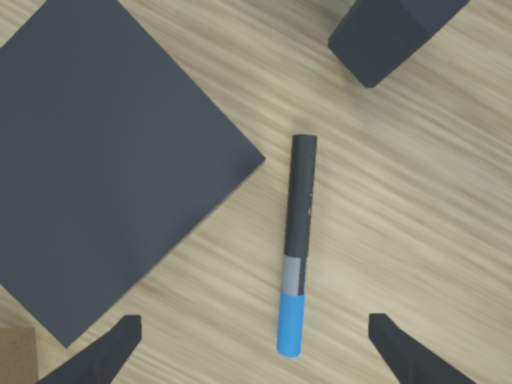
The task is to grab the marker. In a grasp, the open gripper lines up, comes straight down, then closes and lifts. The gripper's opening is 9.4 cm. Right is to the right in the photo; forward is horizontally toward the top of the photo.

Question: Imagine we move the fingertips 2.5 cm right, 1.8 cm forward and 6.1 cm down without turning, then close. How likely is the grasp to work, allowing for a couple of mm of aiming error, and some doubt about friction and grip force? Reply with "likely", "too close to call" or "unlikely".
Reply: too close to call

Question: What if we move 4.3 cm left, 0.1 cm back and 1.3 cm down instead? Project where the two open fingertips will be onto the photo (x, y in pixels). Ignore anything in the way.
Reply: (63, 313) and (264, 311)

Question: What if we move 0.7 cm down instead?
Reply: (149, 318) and (361, 316)

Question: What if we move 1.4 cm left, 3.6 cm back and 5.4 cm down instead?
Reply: (158, 335) and (308, 334)

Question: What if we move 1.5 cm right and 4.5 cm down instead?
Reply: (200, 284) and (361, 283)

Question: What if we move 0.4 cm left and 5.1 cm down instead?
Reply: (172, 279) and (326, 278)

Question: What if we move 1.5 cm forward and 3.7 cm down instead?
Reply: (170, 264) and (340, 263)

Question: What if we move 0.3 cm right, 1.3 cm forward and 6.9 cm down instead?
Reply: (190, 251) and (330, 250)
